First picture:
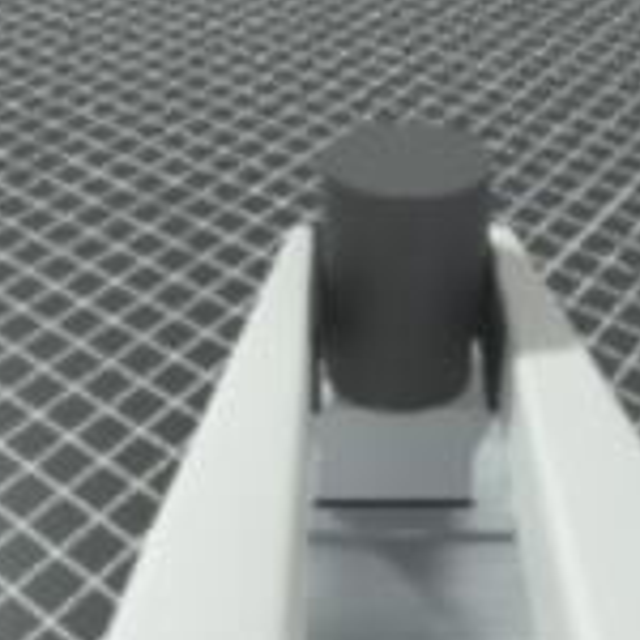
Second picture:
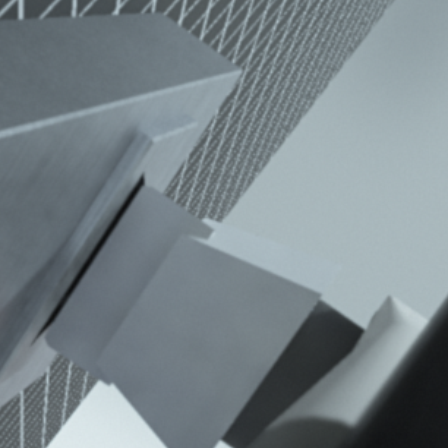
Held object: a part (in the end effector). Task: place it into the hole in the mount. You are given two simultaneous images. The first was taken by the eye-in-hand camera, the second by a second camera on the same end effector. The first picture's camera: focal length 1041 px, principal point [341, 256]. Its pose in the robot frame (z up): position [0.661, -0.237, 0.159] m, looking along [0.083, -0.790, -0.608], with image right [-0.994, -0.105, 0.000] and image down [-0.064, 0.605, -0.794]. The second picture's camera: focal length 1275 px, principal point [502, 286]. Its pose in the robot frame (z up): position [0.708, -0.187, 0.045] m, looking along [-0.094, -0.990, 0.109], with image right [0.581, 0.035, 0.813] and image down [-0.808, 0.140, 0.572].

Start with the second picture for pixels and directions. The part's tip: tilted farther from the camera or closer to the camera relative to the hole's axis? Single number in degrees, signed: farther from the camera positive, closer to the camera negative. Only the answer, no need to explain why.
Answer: 0
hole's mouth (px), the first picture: [392, 483]
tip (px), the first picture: [392, 480]
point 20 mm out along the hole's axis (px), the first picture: [396, 402]
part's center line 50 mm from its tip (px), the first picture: [403, 252]
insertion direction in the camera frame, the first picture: [0.00, 0.79, 0.61]
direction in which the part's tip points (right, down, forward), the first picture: [0.00, 0.79, 0.61]
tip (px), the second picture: [103, 255]
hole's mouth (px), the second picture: [99, 252]
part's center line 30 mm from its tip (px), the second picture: [290, 382]
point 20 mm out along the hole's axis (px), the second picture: [224, 338]
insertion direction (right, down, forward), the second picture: [-0.81, -0.57, -0.11]
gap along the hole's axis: 0.1 cm
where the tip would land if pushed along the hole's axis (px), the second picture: [99, 252]
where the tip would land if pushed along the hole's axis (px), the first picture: [392, 483]
